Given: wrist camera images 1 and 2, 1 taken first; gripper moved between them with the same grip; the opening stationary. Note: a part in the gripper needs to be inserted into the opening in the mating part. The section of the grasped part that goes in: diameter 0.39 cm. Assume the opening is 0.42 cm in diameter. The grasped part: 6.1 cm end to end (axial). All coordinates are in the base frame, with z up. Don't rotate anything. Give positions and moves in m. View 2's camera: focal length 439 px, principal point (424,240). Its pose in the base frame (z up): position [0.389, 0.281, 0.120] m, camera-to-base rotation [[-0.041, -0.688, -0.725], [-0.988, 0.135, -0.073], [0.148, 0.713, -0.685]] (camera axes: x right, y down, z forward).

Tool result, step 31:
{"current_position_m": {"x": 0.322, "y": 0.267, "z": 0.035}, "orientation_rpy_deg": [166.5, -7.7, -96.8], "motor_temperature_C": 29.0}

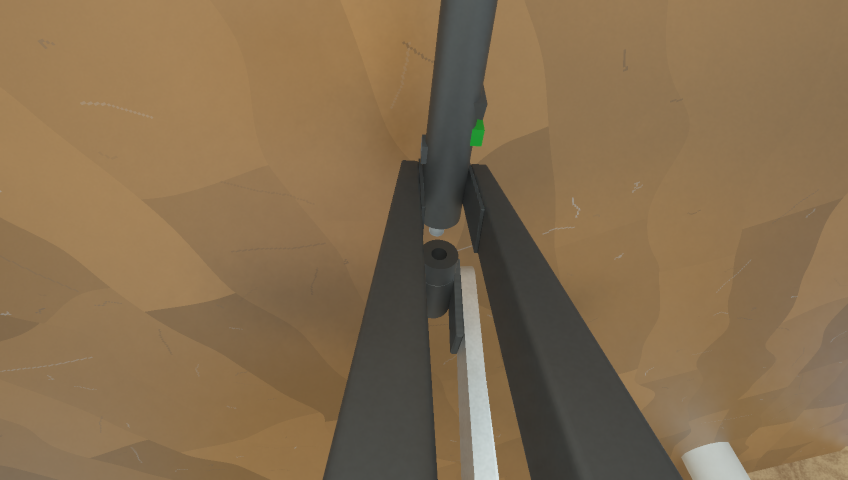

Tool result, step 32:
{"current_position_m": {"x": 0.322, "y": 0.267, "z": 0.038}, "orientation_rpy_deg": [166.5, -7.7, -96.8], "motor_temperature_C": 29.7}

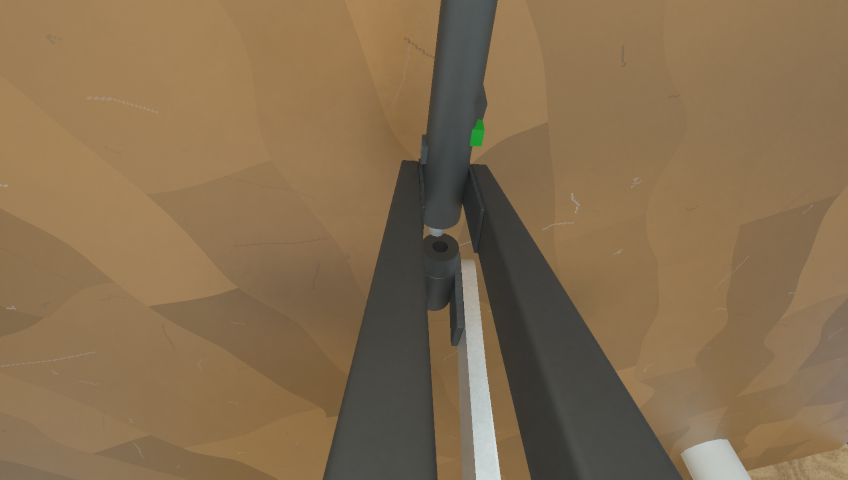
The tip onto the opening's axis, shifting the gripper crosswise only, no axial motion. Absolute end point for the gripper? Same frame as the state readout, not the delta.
{"x": 0.322, "y": 0.266, "z": 0.039}
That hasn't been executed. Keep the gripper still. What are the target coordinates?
{"x": 0.322, "y": 0.267, "z": 0.038}
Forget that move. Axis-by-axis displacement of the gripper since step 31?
{"x": 0.000, "y": 0.000, "z": 0.003}
